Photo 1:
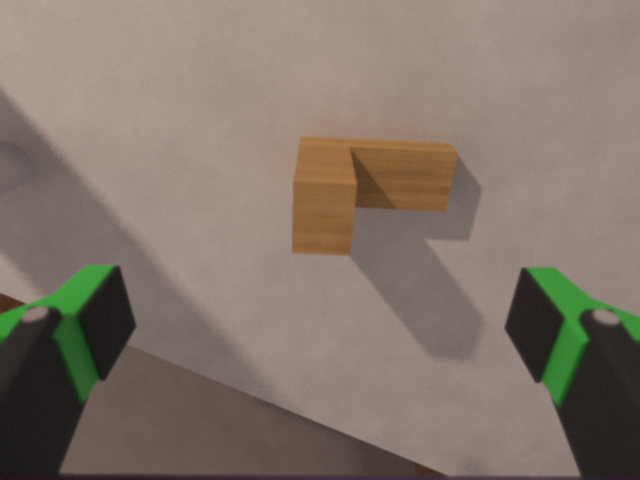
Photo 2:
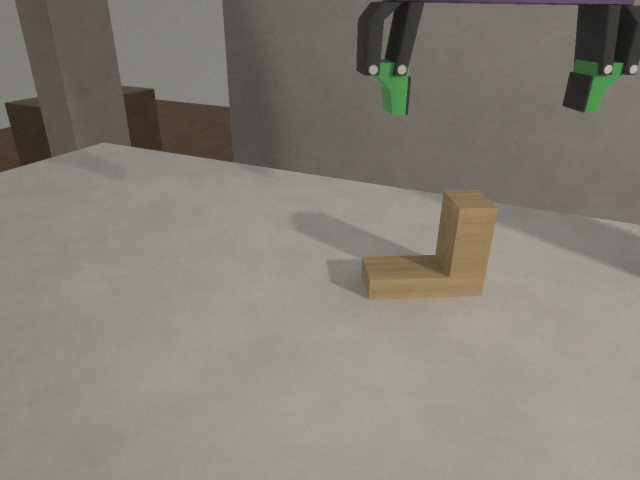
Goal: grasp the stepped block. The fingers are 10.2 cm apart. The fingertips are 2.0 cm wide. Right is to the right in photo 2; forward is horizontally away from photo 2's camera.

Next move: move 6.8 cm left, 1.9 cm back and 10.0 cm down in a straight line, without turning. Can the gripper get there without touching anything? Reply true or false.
false
